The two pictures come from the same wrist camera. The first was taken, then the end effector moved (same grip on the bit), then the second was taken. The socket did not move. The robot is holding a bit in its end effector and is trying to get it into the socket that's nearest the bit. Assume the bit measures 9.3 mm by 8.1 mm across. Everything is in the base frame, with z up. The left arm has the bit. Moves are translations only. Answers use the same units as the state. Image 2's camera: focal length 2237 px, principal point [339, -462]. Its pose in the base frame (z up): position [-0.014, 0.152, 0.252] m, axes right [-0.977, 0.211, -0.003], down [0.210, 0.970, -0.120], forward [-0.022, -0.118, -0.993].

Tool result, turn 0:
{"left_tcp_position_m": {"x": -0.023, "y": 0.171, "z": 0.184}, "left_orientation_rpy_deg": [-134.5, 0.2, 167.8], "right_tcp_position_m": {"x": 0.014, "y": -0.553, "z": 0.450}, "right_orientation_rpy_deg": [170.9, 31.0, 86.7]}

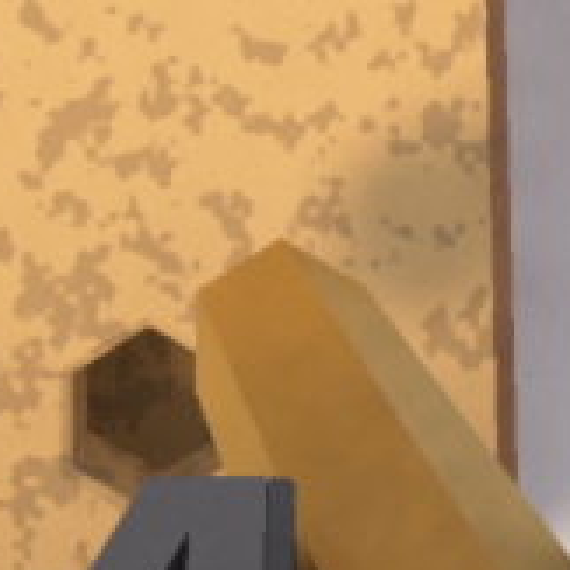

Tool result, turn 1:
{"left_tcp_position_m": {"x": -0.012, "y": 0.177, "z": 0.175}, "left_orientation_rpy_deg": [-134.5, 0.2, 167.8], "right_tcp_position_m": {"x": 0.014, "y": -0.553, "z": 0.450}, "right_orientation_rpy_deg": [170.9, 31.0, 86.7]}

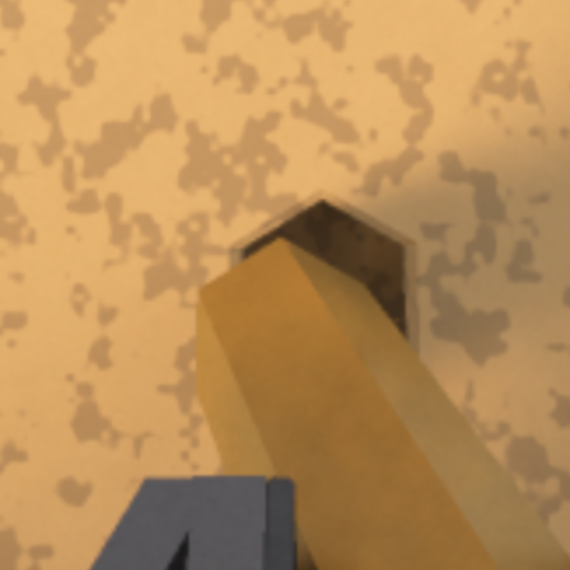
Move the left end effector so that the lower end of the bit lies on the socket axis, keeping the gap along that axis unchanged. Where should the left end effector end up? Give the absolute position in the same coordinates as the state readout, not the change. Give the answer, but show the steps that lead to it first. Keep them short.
Now at {"x": -0.012, "y": 0.177, "z": 0.175}
Move by {"x": -0.002, "y": -0.001, "z": 0.000}
x: -0.012 - 0.002 = -0.014
y: 0.177 - 0.001 = 0.176
z: 0.175 + 0.000 = 0.175
So: {"x": -0.014, "y": 0.176, "z": 0.175}

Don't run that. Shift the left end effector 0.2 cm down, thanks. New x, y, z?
{"x": -0.012, "y": 0.177, "z": 0.173}

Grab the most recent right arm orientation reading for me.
[170.9, 31.0, 86.7]
